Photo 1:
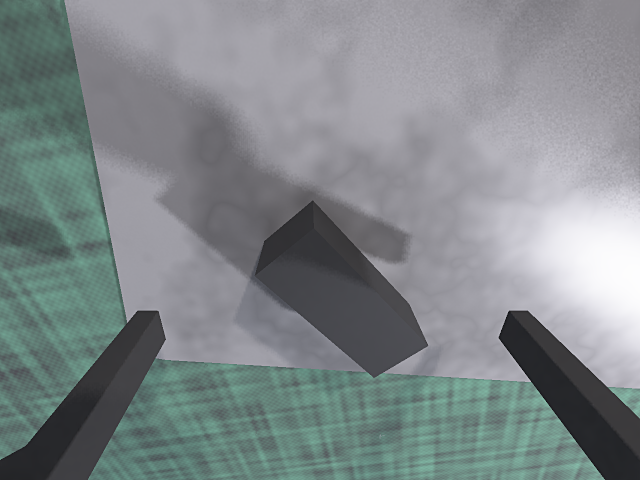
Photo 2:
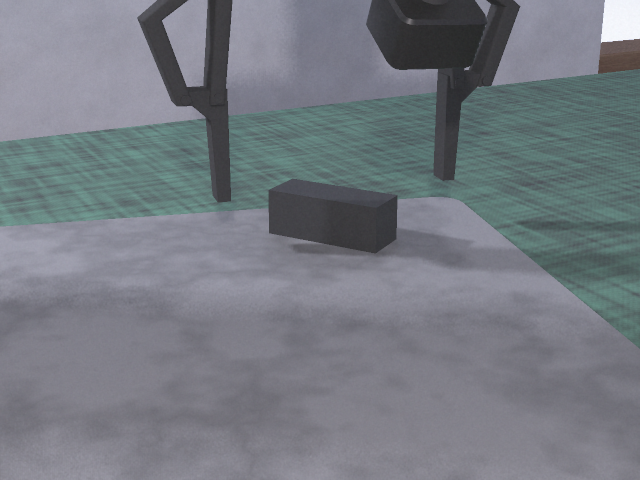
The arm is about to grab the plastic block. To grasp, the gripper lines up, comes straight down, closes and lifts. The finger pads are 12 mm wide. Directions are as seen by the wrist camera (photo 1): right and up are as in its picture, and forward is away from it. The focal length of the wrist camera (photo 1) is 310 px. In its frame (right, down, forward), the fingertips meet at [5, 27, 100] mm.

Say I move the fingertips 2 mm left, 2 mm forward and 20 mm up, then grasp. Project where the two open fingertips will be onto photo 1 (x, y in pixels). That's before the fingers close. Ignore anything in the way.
[157, 262] and [492, 264]

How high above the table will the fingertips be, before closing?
14 mm

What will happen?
It's held firmly, and lifts cleanly.

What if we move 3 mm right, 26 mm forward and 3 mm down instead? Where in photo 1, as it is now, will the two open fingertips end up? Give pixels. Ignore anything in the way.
[203, 314] and [474, 314]
